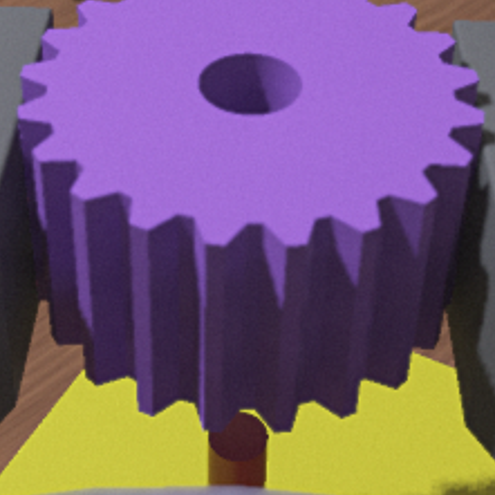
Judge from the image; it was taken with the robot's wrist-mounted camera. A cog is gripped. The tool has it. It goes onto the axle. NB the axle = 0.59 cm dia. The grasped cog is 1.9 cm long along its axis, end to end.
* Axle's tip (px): [238, 435]
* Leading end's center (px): [243, 262]
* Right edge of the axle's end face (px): [268, 437]
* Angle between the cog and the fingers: 88 degrees
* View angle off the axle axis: 37 degrees
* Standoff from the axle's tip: 2.3 cm
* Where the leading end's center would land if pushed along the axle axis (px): [238, 434]
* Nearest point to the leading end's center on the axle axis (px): [243, 263]
